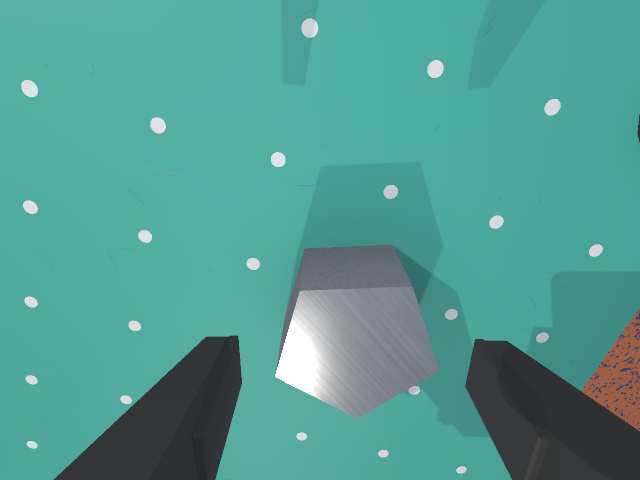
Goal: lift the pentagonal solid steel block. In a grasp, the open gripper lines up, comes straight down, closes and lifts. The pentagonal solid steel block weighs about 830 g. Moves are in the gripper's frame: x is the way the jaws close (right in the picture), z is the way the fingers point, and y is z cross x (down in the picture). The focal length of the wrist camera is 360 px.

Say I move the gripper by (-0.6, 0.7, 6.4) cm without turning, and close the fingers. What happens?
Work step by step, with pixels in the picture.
Open fingertips: (259, 272) and (395, 274)
Their height above the table: 1.2 cm
Way in: a finger hits the pentagonal solid steel block at (409, 324).
Answer: A finger hits the pentagonal solid steel block on the way in.

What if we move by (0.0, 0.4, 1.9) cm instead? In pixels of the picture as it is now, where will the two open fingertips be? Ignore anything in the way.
(254, 330) and (443, 332)

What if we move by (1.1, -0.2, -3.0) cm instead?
(265, 466) and (596, 471)

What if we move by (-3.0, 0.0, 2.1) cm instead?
(159, 312) and (348, 315)
